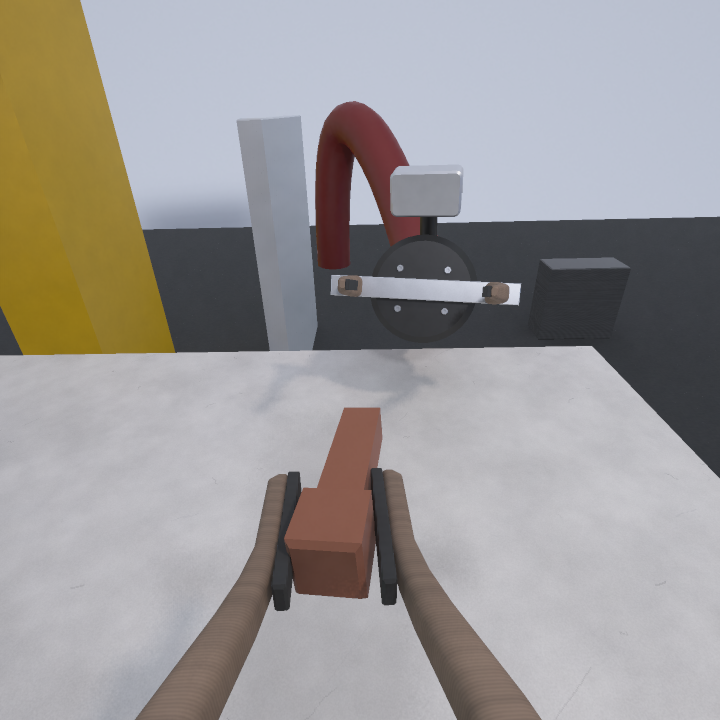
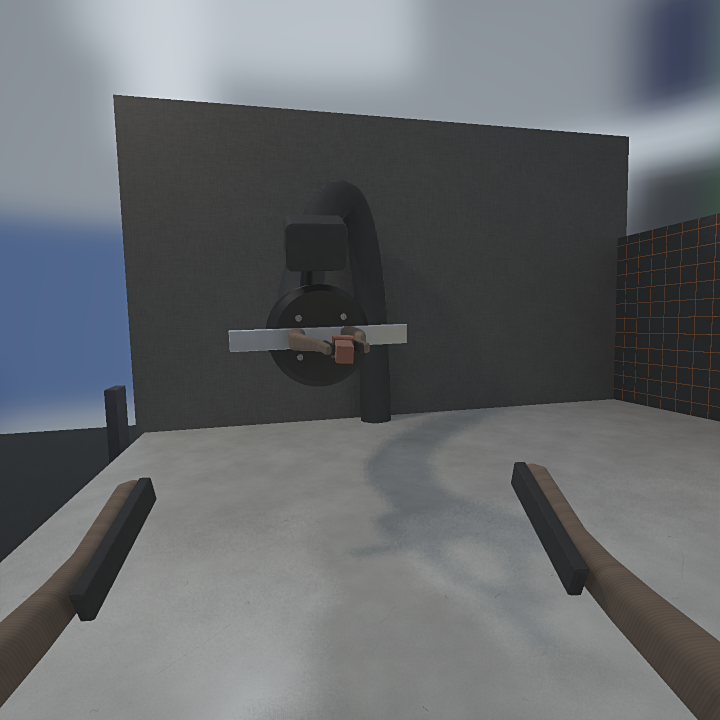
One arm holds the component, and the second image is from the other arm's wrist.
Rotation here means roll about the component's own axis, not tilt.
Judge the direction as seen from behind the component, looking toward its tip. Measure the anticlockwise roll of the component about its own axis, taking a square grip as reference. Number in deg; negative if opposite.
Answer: 4
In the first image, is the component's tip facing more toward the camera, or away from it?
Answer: Away
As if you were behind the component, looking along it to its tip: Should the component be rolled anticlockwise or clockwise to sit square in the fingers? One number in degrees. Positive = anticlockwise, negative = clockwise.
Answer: -4
